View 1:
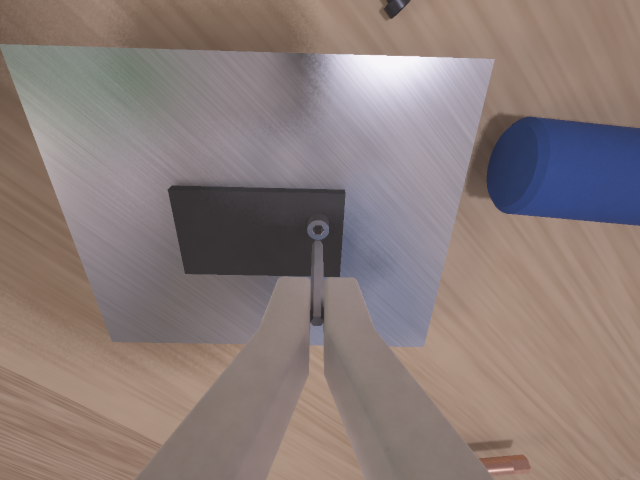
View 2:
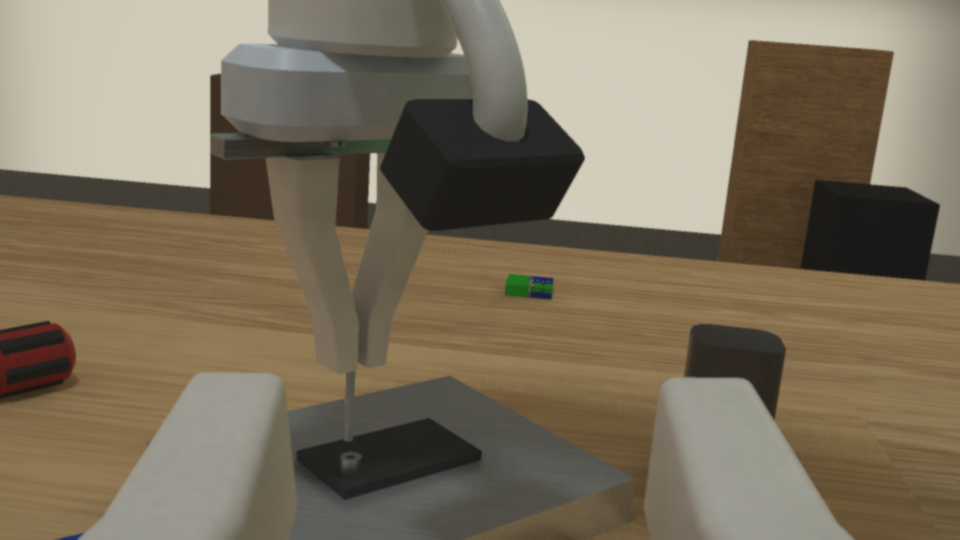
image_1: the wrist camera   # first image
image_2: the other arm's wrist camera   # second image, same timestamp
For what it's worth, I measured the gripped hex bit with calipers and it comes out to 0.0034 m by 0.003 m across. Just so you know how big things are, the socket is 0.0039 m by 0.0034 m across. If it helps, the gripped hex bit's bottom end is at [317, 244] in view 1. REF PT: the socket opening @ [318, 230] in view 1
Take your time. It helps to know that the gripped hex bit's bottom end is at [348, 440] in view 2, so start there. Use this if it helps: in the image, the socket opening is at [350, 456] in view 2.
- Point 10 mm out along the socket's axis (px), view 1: [318, 245]
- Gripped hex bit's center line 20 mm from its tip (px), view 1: [317, 282]
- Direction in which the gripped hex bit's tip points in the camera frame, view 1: [0.00, -0.49, 0.87]
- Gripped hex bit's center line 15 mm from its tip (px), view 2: [349, 399]
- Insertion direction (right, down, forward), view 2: [-0.07, 0.96, 0.26]
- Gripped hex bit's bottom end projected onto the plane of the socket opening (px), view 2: [347, 453]
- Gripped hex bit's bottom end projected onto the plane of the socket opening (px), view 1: [317, 236]
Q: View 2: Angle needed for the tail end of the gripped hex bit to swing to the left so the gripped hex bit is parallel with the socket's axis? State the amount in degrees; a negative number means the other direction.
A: 0
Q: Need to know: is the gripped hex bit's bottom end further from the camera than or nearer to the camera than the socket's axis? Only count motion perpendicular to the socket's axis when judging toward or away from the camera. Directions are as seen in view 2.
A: Further
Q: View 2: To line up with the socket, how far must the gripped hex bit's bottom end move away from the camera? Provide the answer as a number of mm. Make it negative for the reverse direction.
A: -2.2
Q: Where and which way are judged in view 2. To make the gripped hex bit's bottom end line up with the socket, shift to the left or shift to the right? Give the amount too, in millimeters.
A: 1.1 mm right
